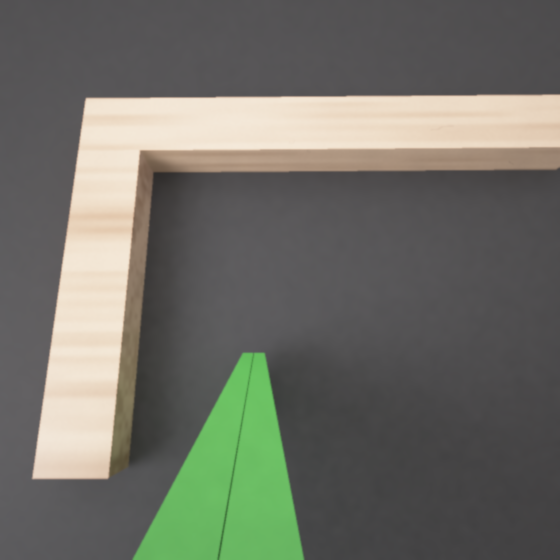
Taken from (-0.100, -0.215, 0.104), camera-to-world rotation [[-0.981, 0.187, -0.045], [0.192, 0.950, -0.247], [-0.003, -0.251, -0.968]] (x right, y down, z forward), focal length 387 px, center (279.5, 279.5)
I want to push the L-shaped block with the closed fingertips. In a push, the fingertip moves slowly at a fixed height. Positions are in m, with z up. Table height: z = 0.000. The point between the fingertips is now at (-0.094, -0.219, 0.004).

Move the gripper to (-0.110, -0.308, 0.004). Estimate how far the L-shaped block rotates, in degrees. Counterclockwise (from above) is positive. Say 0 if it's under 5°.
0

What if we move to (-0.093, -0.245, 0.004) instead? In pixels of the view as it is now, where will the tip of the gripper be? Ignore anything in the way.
(232, 275)

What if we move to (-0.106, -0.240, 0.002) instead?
(283, 286)

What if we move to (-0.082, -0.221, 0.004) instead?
(207, 373)

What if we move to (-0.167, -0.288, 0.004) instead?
(450, 95)

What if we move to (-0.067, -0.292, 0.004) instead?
(122, 138)
